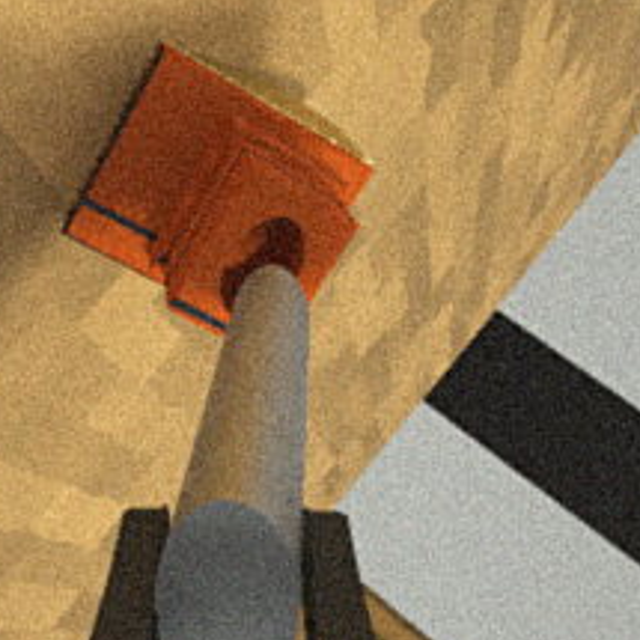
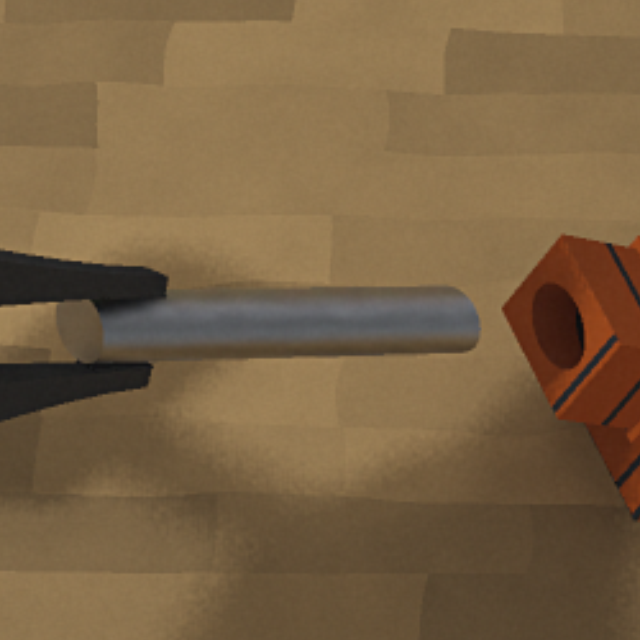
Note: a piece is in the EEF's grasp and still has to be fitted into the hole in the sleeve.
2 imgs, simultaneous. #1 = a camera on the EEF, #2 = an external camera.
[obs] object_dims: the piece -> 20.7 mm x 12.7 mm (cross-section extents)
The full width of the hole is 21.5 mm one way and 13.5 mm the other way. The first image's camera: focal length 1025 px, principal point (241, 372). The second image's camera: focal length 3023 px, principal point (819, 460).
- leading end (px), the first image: (270, 327)
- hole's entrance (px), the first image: (262, 268)
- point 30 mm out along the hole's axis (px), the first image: (285, 332)
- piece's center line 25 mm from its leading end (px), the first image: (261, 381)
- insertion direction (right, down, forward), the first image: [-0.10, -0.43, 0.90]
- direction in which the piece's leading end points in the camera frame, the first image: [0.07, -0.34, 0.94]
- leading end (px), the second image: (453, 319)
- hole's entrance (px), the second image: (558, 326)
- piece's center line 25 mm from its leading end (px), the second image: (344, 321)
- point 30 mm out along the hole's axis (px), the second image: (447, 307)
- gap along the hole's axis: 0.028 m
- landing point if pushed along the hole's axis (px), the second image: (555, 335)
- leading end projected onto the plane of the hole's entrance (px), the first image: (251, 269)
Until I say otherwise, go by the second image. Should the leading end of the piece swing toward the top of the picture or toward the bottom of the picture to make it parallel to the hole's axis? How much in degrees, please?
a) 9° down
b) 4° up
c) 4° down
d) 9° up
a
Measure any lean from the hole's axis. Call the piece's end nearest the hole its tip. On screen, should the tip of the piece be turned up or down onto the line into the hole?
down
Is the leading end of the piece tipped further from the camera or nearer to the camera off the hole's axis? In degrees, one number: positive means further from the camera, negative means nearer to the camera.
-7
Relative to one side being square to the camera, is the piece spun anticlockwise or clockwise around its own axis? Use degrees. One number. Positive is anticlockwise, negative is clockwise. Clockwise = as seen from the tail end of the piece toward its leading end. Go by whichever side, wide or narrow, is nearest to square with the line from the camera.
-18
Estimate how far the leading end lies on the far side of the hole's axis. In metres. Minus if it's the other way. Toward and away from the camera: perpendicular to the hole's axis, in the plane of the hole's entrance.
0.000
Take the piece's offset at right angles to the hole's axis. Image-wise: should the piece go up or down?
Up
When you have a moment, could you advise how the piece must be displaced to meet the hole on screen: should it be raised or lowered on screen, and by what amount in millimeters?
Raised, 2 mm
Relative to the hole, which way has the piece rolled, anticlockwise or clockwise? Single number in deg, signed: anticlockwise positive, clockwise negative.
30
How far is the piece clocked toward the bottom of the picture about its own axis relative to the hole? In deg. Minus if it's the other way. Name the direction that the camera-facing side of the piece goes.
-30
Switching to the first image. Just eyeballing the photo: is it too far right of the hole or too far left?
It's too far left.
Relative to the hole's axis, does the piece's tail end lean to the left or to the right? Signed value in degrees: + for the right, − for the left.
-8
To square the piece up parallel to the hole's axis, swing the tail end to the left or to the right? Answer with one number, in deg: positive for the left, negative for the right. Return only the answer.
-8
